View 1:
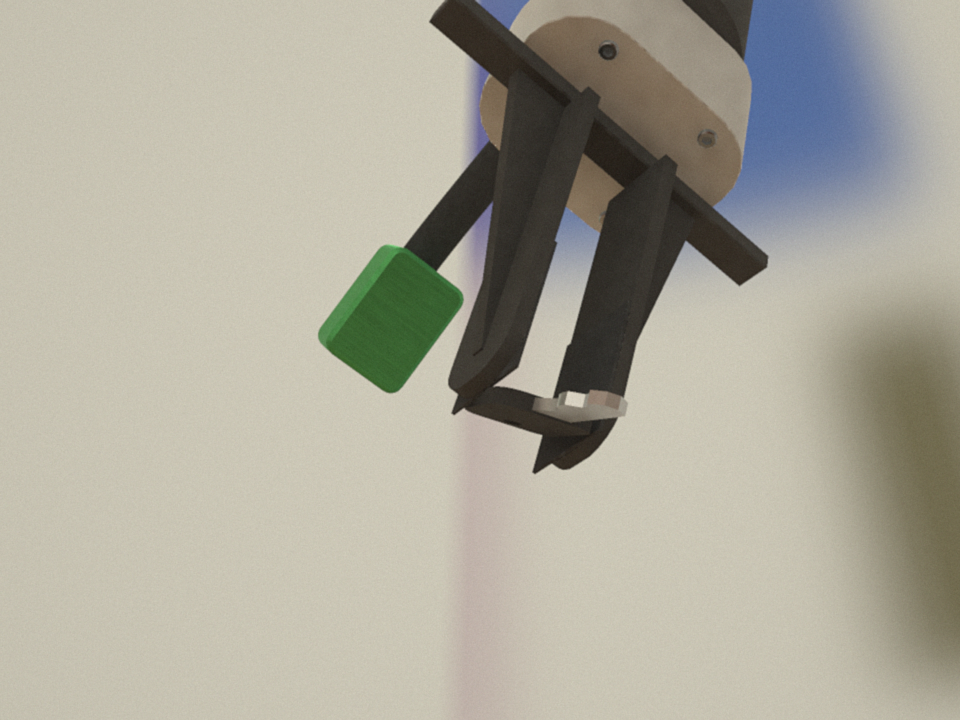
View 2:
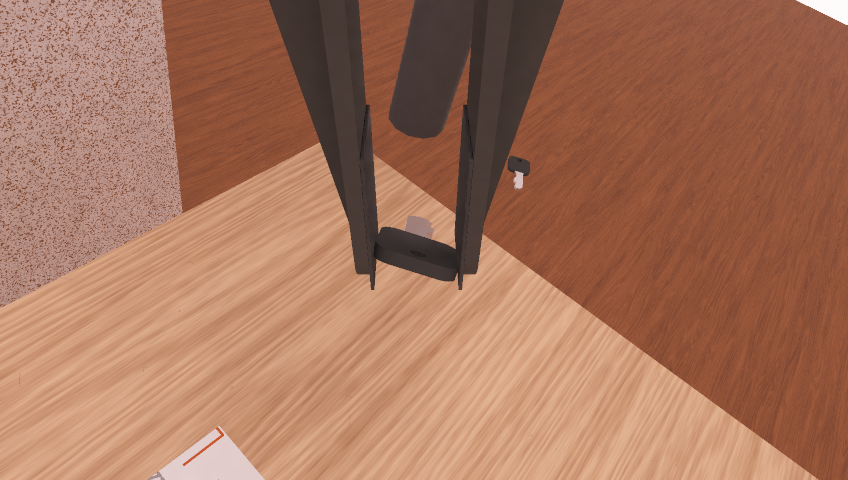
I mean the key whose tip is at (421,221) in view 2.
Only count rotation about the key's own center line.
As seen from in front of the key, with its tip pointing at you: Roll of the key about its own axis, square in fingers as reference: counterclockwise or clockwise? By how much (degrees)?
counterclockwise, 17.5°

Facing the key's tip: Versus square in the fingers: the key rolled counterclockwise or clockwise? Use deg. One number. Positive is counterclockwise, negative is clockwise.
+17.5

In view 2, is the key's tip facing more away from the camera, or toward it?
away

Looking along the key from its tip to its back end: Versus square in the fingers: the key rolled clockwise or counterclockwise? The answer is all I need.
counterclockwise
